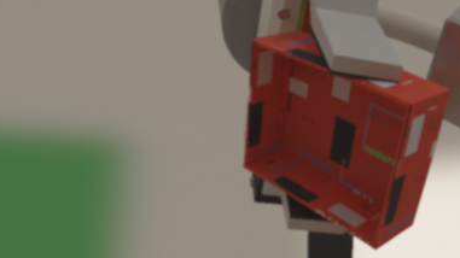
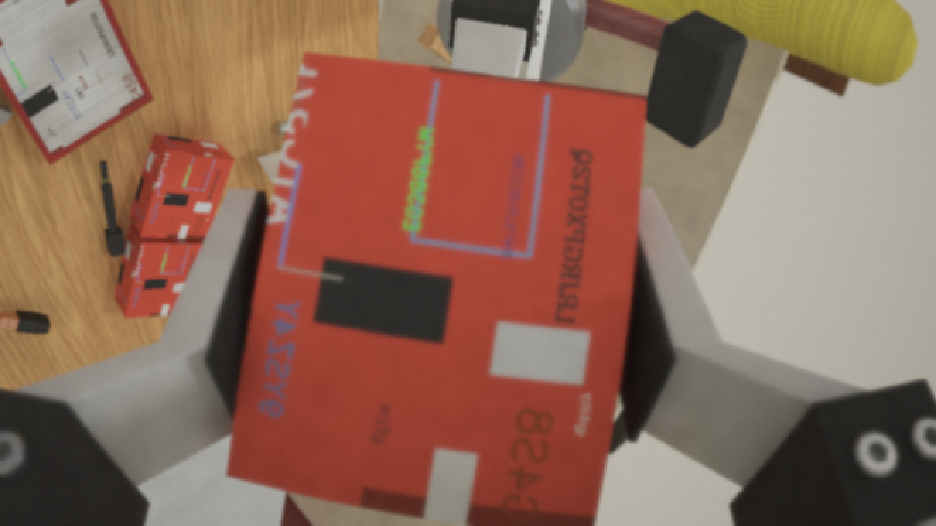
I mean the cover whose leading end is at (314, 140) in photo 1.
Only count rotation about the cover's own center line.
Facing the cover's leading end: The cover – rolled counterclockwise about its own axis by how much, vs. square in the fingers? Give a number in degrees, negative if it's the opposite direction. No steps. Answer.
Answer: 9
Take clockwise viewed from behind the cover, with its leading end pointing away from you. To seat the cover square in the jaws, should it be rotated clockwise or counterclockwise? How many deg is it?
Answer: Counterclockwise, 9 deg
